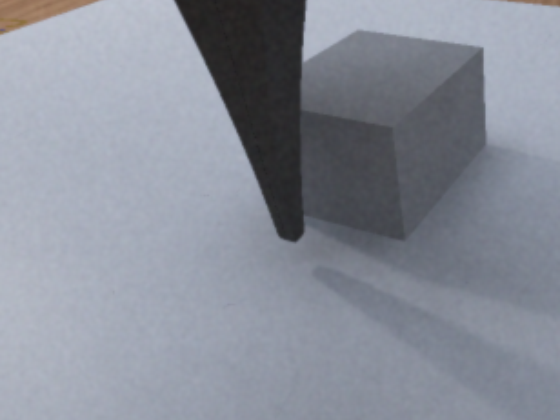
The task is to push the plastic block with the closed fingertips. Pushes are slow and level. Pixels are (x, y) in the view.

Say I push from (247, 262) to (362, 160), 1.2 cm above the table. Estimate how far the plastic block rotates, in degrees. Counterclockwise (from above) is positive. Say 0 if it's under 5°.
0
